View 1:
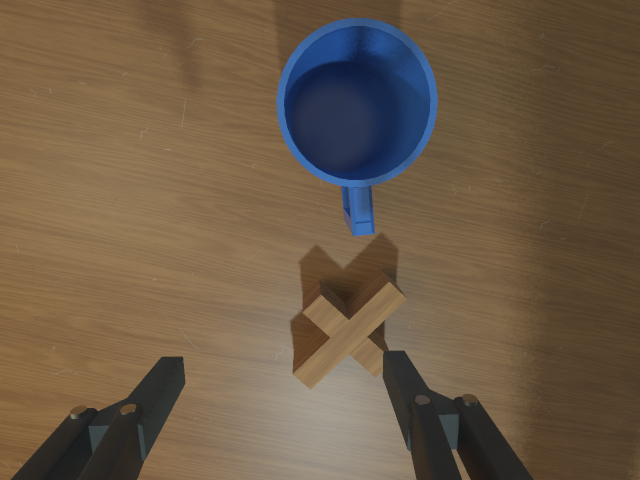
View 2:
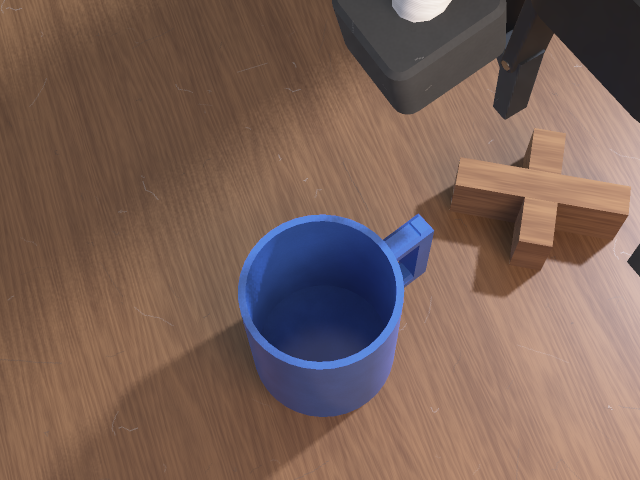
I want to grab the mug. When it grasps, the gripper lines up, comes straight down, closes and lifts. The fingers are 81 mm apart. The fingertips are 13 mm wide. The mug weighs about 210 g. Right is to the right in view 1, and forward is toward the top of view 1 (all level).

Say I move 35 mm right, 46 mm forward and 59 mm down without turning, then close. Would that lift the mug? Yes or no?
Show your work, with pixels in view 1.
Open fingertips: [277, 231] and [429, 228]
Their height above the table: 78 mm
Way in: clear.
Between the pads: nothing. They close 4 mm short of it.
Answer: No
